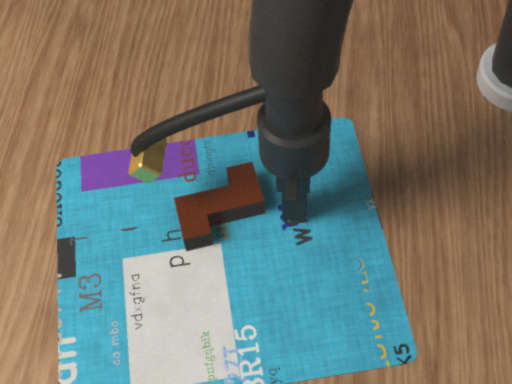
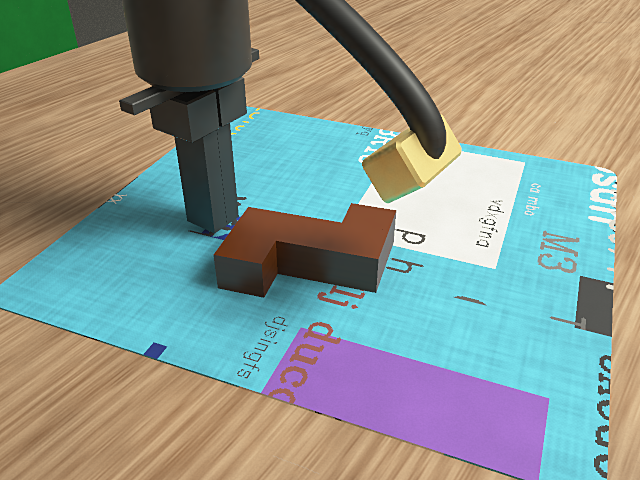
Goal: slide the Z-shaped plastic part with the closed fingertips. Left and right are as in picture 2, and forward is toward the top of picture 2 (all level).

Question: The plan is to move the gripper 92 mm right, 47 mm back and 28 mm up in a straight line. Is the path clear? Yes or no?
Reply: No
